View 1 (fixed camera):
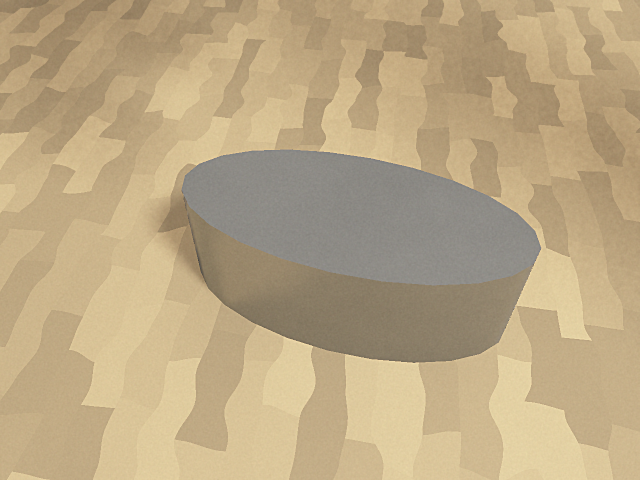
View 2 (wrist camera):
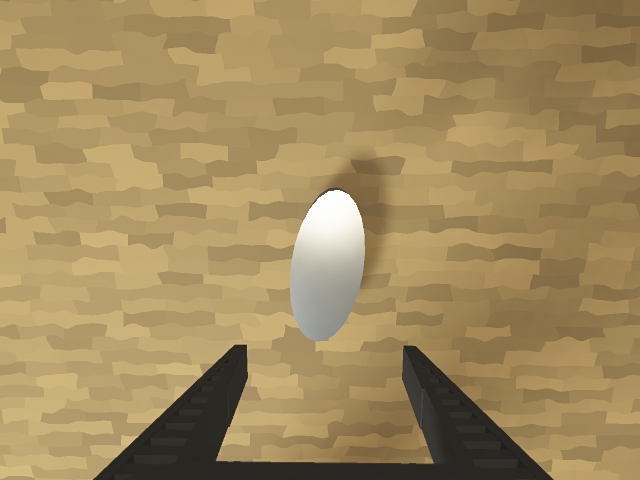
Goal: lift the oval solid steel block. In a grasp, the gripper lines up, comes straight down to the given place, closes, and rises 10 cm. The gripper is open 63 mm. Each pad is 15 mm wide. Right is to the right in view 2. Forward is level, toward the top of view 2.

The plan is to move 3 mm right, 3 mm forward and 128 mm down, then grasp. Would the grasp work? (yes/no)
no
